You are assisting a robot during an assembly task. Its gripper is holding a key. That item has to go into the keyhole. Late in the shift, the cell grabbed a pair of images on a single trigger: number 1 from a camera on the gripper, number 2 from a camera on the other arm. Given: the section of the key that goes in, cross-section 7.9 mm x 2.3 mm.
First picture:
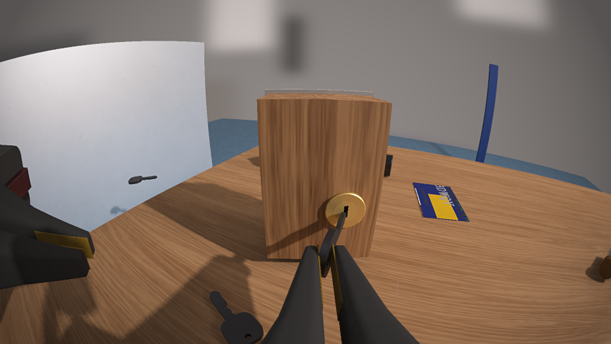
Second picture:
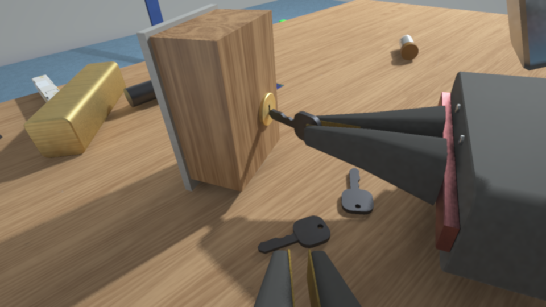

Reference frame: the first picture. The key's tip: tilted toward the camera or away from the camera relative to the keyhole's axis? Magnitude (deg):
Away, 7°
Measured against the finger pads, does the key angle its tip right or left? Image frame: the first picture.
Right
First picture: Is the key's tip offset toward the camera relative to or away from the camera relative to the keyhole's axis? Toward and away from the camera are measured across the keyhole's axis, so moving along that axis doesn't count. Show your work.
The first picture: tip at (344, 214), keyhole at (345, 211)
The second picture: tip at (269, 112), keyhole at (269, 109)
Let g be the gap along the axis, d the offset away from the first picture's camera, and s the offset to the right in the first picture
s ≈ -1.5 mm
In the first picture it looks 1.4 mm out along the axis: 0.55 g + 0.83 d + 0.01 s = 1.4
In the second picture it looks 0.5 mm out along the axis: 0.92 g + 0.29 d + 0.25 s = 0.5
Solving: g = 0.5 mm, d = 1.4 mm
=> Away
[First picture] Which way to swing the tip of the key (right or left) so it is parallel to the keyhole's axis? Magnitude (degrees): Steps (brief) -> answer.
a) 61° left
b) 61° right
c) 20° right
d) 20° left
Tip at (344, 214)
30 mm back along its center line: (330, 245)
If it were straight, that would be at (353, 247)
The difference has a component of 20.8 px left
At about 2.05 px/mm, that's 20.8 / 2.05 = 10.1 mm
Its rear end leans asin(10.1 / 30) = 20° that way, so its tip points right
=> d
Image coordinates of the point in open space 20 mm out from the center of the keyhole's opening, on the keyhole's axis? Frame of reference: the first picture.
(351, 231)
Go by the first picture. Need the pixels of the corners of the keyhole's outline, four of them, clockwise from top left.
(344, 205), (348, 205), (347, 217), (343, 217)
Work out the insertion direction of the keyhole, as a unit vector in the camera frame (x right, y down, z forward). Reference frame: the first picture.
[-0.01, -0.38, 0.92]
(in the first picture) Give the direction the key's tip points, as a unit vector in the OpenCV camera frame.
[0.34, -0.36, 0.87]
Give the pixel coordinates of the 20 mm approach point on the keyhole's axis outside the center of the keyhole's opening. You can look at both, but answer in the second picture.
(294, 113)
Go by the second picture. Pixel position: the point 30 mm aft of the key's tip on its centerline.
(301, 125)
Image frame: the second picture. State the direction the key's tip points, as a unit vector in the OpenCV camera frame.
[-0.72, -0.37, 0.59]
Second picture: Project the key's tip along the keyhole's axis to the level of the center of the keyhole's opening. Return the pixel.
(269, 112)
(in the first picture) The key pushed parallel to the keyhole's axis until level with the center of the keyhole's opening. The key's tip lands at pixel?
(343, 214)
